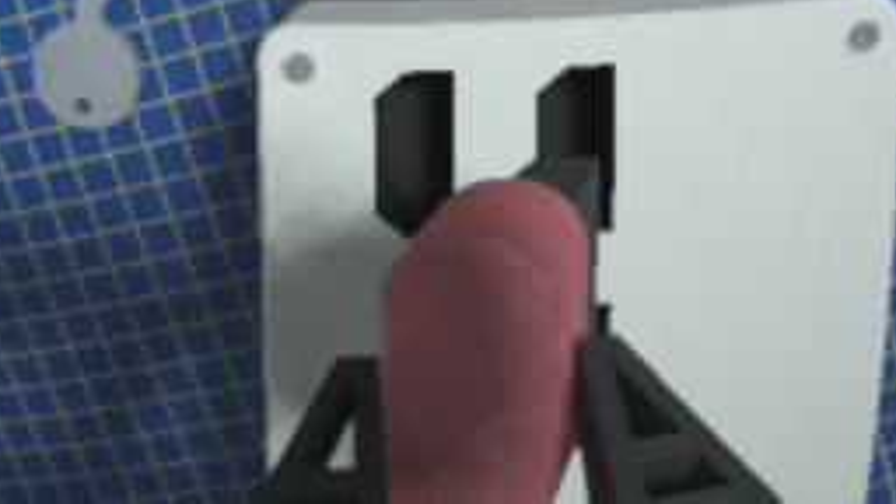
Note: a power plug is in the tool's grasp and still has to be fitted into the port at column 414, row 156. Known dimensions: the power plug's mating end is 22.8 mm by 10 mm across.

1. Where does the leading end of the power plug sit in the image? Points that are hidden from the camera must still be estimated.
(546, 264)
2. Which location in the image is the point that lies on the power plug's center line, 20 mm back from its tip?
(497, 353)
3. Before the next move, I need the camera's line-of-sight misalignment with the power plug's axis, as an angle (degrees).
25 degrees
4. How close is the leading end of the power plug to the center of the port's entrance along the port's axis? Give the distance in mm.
37.4 mm
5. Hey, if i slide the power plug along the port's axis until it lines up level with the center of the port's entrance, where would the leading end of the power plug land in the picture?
(533, 161)
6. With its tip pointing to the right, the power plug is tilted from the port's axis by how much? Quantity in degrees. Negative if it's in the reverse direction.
14
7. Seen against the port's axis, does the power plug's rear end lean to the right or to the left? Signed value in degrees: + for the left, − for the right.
14
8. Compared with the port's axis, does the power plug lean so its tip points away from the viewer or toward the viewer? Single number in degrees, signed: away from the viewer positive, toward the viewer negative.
-2
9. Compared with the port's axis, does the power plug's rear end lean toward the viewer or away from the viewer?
Away
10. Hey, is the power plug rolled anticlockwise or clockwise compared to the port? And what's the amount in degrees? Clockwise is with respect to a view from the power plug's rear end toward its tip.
0 degrees
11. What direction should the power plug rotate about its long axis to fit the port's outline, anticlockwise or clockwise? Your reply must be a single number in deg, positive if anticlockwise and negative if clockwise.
0
